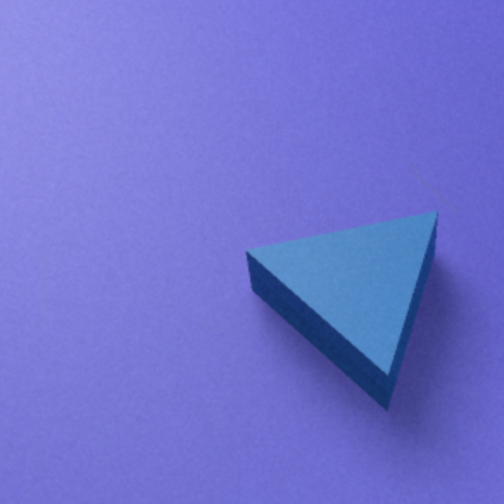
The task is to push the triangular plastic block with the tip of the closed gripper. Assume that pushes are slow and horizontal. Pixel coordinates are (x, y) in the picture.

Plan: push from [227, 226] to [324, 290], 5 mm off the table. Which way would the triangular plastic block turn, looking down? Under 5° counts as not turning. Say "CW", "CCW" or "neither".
CCW
